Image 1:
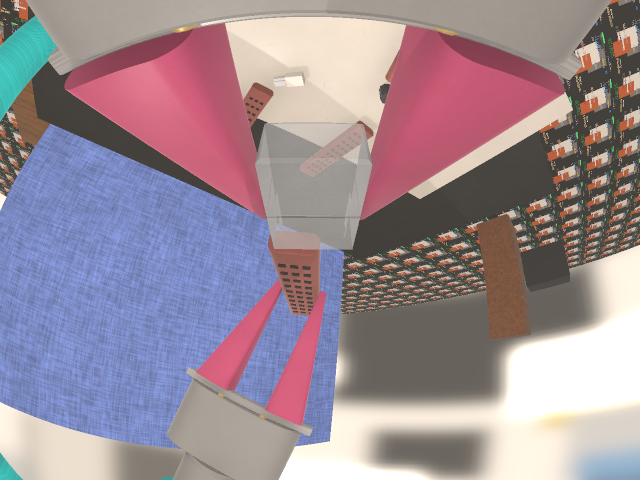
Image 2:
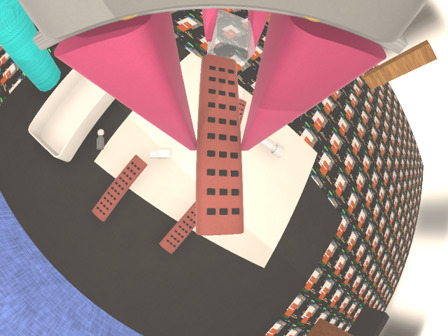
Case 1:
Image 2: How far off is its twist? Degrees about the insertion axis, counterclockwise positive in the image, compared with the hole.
+6.2
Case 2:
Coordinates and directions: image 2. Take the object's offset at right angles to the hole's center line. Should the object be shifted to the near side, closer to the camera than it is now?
No
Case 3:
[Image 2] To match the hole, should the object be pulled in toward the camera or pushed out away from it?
Pushed out
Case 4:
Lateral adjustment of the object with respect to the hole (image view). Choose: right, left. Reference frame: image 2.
Right
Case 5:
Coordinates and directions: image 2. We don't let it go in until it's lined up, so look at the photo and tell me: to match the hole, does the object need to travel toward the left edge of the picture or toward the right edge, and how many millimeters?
Toward the right edge, 11 mm
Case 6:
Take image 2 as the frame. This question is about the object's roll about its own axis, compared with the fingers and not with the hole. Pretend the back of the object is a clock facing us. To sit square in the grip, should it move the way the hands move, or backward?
It should move backward, 16.7°.
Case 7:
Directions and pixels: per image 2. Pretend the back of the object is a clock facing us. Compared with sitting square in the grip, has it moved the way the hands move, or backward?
It has moved the way the hands move, 16.7°.
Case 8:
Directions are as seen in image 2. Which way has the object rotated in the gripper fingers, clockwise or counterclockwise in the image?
Clockwise
